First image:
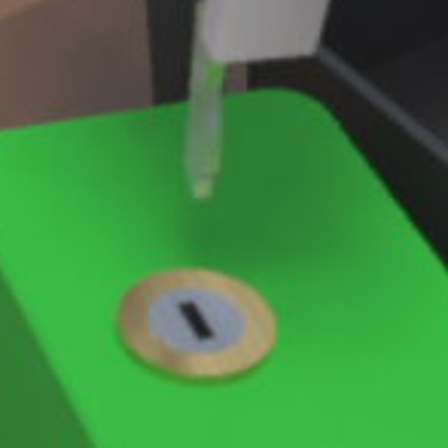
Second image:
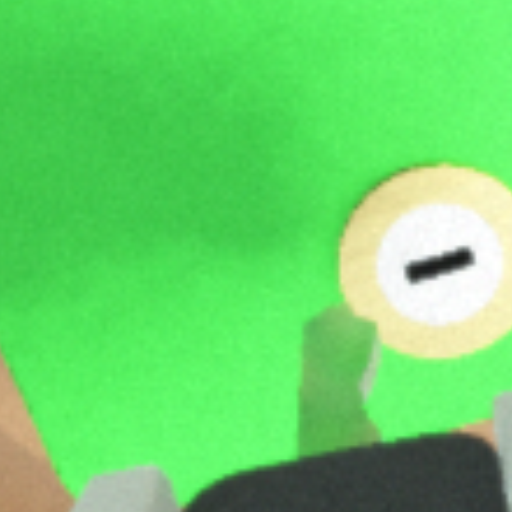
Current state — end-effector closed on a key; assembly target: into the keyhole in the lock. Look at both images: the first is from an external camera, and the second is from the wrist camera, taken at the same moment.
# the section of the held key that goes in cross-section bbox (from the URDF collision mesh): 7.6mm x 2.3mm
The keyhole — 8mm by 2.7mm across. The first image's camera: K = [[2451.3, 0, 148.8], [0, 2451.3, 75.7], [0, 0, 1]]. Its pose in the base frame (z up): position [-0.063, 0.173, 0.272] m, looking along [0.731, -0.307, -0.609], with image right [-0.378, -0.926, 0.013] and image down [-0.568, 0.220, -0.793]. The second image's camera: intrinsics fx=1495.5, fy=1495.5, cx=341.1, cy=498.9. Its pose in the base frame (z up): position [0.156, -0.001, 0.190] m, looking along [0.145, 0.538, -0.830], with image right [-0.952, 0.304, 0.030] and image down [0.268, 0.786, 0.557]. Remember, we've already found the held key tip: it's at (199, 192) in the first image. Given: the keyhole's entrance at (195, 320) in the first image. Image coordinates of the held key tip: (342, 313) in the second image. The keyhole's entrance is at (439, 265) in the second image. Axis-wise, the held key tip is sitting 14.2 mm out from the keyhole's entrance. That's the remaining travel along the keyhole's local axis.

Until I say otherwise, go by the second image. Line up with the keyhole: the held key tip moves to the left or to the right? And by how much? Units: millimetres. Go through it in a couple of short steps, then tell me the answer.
Tip at (342, 313), keyhole at (439, 265)
Gap along the axis ≈ 14.2 mm
Pushed straight in, it lands at (342, 266)
Its miss has a component of 97.2 px to the left
Scale that way ≈ 9.12 px/mm
Offset = 97.2 / 9.12 = 10.7 mm
So: right, 10.7 mm
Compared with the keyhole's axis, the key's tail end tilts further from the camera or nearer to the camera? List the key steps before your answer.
If it were straight, the key would be seen about 21° from end-on
It's seen about 24° from end-on
Its tail end leans 24 - 21 = 3° further from the camera, so its tip points nearer to the camera
So: further
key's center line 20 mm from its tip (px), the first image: (209, 74)
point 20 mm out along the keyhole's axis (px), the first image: (213, 207)
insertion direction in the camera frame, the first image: [-0.10, 0.81, 0.58]
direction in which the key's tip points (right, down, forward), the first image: [-0.06, 0.81, 0.58]
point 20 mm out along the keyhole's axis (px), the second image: (451, 334)
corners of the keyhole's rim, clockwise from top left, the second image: (401, 264), (471, 243), (477, 265), (408, 286)
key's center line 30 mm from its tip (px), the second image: (341, 460)
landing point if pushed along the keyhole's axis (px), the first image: (187, 270)
